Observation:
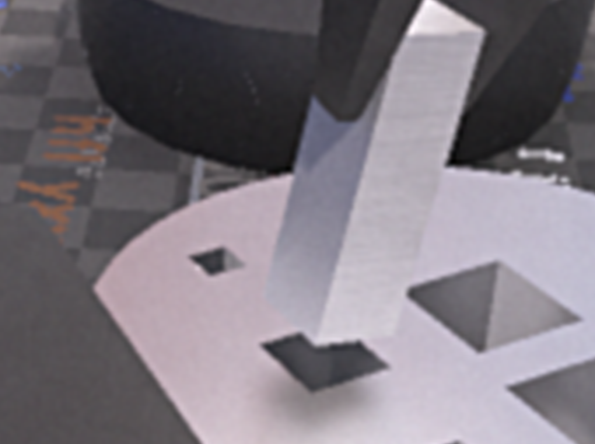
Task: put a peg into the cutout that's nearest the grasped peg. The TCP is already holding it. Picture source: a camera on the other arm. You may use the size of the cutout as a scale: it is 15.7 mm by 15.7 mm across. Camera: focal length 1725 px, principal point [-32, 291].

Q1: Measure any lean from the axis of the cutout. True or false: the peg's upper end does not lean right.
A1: false
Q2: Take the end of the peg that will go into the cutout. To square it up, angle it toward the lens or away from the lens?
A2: Away from the lens
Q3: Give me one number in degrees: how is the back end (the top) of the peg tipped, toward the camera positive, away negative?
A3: -5°
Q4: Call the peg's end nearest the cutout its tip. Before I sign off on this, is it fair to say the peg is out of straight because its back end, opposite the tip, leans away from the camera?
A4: Yes
